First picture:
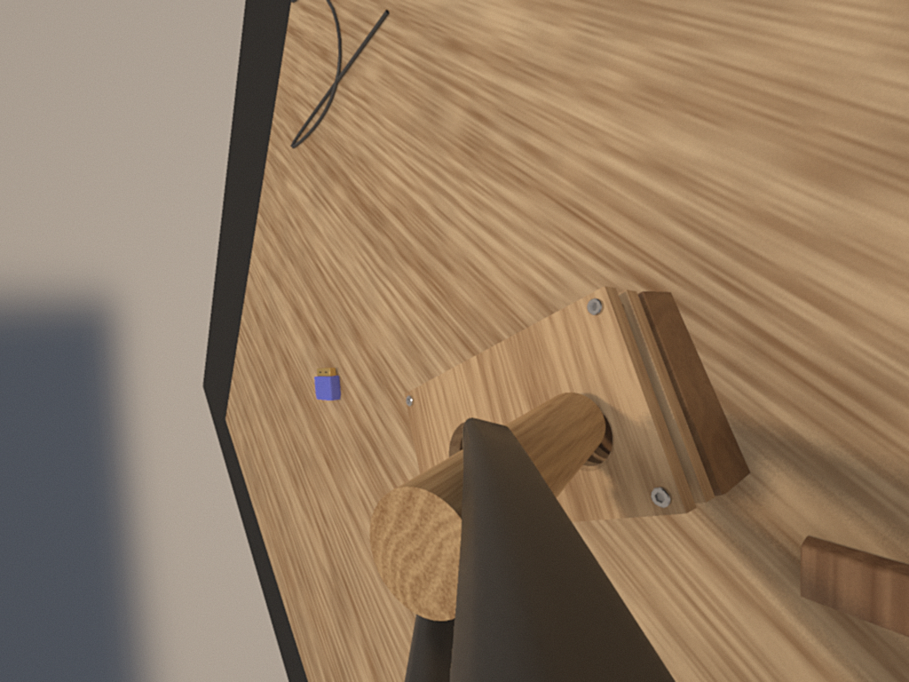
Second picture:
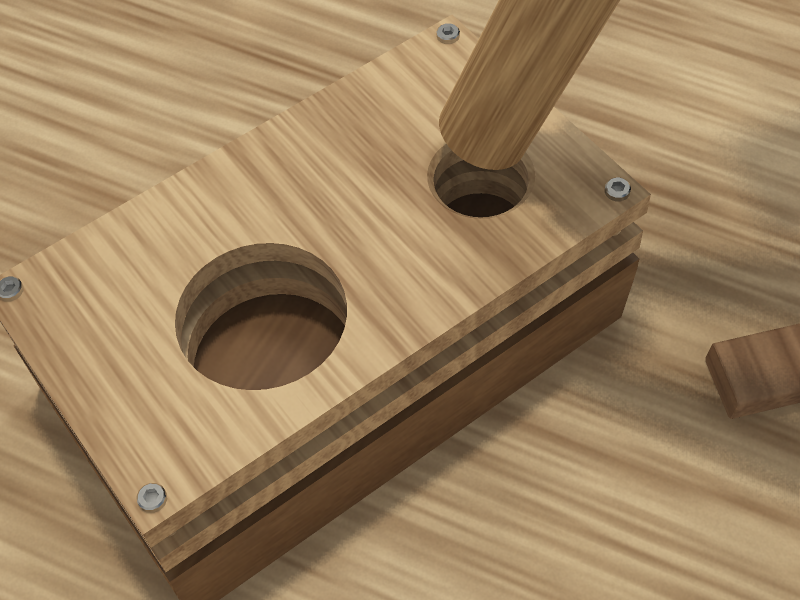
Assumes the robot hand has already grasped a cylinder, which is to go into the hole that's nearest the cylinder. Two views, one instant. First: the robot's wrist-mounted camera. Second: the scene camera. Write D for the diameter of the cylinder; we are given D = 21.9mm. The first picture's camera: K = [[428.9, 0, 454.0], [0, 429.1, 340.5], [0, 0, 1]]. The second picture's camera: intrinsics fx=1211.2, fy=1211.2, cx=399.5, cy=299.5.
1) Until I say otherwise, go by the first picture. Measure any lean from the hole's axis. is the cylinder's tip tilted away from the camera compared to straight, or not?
yes
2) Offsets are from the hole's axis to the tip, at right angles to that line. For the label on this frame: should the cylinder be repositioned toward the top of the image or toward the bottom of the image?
Bottom
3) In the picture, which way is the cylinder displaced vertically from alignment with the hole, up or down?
Up
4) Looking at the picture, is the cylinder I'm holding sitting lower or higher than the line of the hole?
higher
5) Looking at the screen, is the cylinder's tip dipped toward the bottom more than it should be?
No
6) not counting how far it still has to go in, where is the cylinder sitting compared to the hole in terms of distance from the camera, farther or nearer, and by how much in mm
nearer, 3.6 mm
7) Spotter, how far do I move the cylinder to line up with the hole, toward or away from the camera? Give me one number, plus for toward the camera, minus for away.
-3.6 mm
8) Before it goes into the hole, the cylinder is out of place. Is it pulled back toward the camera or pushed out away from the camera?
Pulled back
